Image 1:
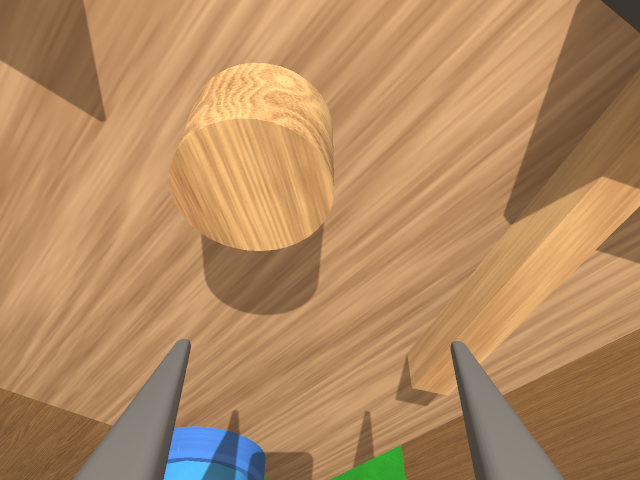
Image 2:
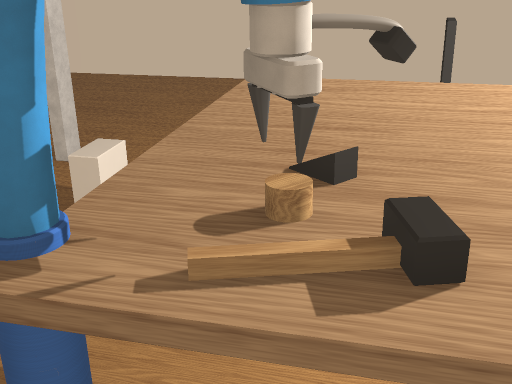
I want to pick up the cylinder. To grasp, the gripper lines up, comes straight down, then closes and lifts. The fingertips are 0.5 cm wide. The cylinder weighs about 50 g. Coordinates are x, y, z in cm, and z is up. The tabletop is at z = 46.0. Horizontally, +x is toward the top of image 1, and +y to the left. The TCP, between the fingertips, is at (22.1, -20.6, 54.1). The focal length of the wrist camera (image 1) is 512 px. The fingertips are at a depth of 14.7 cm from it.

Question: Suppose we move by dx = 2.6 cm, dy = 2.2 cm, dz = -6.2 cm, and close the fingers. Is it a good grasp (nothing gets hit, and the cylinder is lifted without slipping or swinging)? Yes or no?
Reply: Yes

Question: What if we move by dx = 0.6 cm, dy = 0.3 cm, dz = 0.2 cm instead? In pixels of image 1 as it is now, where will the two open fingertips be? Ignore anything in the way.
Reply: (174, 336) and (446, 338)

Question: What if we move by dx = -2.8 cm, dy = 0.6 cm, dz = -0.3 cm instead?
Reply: (186, 387) and (415, 388)

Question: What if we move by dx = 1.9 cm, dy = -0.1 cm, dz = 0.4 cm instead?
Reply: (177, 309) and (469, 312)

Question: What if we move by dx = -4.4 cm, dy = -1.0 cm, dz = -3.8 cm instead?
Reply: (252, 330) and (439, 331)

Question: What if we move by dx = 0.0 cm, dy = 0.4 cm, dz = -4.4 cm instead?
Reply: (203, 238) and (416, 240)

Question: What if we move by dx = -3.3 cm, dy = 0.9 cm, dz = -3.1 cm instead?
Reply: (196, 326) and (395, 327)

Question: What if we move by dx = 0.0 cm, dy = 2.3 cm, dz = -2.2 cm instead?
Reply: (131, 285) and (365, 286)

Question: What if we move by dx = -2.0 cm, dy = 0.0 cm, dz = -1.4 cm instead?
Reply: (208, 343) and (433, 345)
